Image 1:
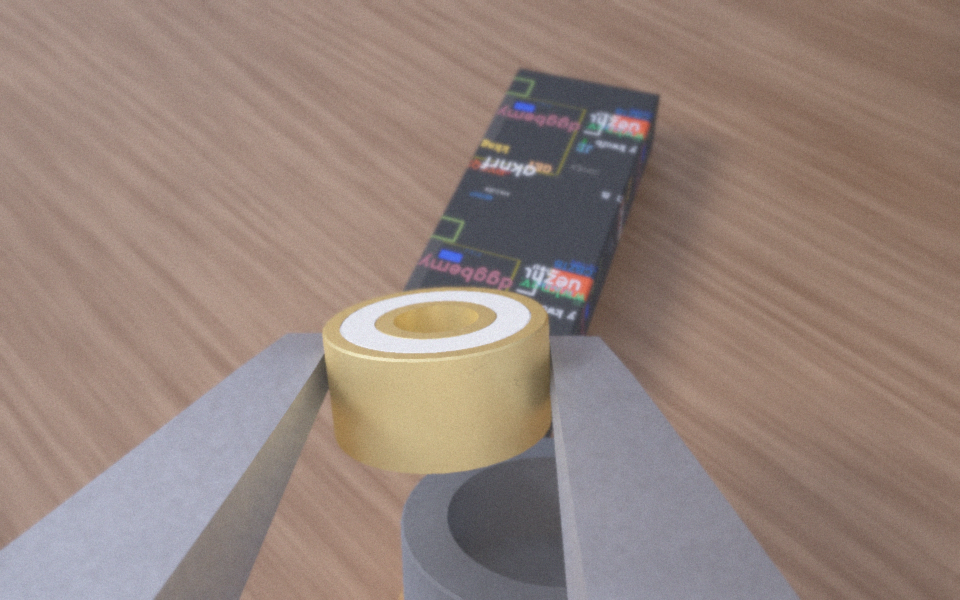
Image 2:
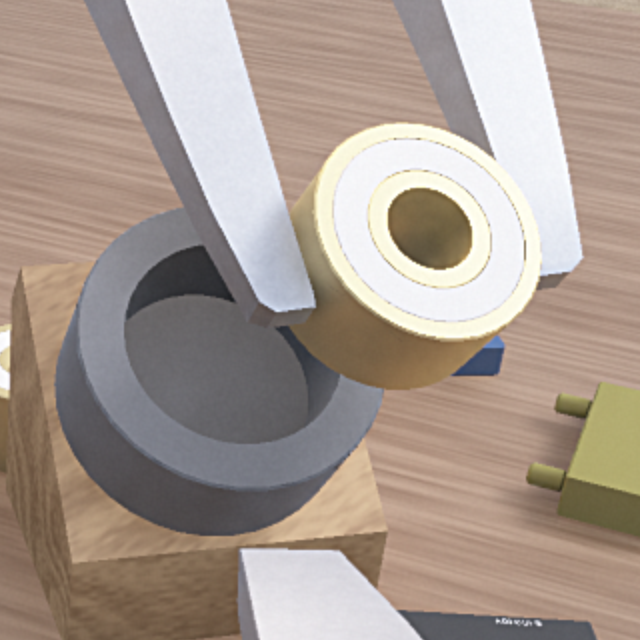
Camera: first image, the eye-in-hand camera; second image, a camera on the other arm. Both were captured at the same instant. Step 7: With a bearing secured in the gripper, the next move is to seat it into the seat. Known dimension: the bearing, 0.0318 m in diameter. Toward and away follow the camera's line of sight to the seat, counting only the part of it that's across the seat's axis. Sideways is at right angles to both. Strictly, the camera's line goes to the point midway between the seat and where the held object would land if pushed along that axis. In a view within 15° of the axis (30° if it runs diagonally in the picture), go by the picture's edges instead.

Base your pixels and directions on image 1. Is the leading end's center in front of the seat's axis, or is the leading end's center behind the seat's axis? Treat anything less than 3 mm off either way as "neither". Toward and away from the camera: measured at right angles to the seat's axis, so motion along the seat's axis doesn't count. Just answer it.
neither
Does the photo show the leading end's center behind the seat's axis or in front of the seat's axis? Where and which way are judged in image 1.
behind
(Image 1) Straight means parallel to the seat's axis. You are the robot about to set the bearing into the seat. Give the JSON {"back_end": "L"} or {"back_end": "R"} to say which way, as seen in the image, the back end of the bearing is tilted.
{"back_end": "L"}
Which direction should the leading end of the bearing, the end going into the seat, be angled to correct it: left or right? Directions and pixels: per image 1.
left
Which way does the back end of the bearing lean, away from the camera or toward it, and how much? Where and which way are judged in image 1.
Away from the camera, 2.6 degrees.
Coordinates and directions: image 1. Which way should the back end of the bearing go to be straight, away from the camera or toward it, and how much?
Toward the camera, 2.6 degrees.
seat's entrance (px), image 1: (554, 513)
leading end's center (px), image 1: (443, 419)
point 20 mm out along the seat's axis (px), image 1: (558, 394)
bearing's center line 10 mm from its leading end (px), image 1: (438, 355)
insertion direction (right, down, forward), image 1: [0.00, 0.94, 0.34]
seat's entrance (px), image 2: (234, 341)
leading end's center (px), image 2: (379, 284)
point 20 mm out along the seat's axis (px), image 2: (274, 271)
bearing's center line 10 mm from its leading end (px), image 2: (410, 249)
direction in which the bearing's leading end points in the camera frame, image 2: [-0.23, 0.35, 0.91]
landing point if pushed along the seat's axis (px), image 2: (342, 335)
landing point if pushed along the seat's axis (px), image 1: (445, 505)
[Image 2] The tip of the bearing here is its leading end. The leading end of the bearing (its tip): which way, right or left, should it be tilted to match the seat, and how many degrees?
Right, 4.0°
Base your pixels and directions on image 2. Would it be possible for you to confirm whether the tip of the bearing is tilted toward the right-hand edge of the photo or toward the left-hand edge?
It is tilted toward the left-hand edge.
